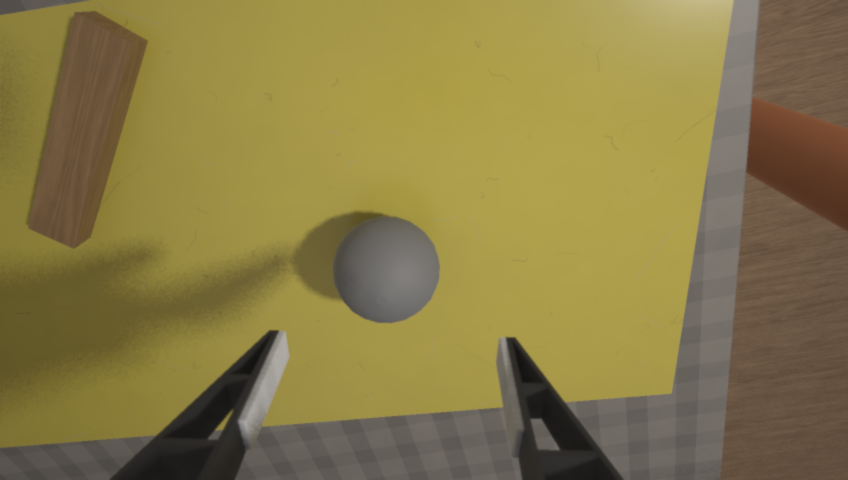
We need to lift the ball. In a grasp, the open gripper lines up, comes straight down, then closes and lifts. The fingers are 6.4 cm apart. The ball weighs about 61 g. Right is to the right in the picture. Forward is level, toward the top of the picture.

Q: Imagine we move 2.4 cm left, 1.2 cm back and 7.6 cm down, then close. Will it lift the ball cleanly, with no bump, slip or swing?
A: No

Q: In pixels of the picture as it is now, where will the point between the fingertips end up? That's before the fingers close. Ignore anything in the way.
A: (354, 255)
